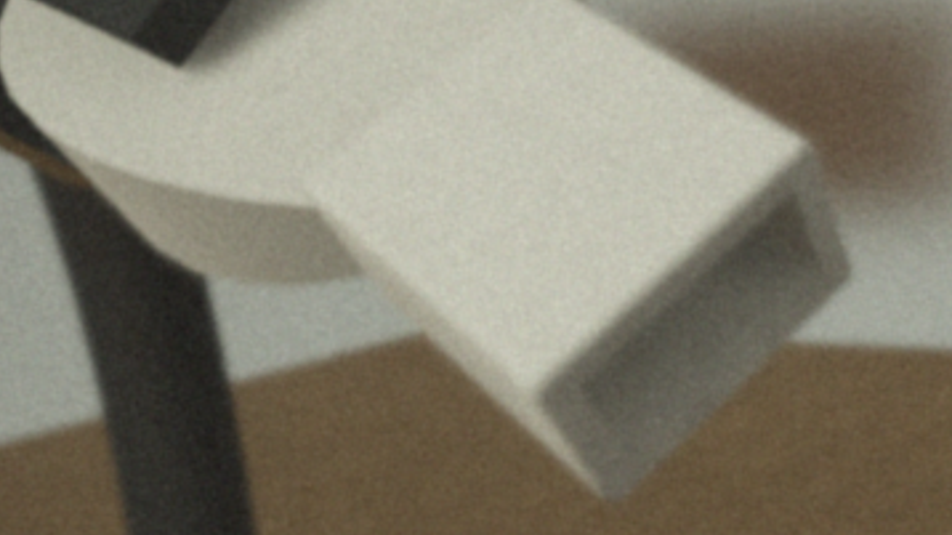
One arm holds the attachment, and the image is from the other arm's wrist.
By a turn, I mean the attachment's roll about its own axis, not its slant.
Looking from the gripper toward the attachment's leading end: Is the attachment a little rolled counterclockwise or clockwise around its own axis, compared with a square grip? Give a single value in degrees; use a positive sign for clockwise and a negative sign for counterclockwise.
-18
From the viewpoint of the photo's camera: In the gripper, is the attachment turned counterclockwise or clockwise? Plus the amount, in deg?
Clockwise, 18 degrees
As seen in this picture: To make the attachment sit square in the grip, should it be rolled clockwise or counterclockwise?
Counterclockwise
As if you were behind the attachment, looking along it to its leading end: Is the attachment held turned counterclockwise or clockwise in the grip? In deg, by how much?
Counterclockwise, 18 degrees
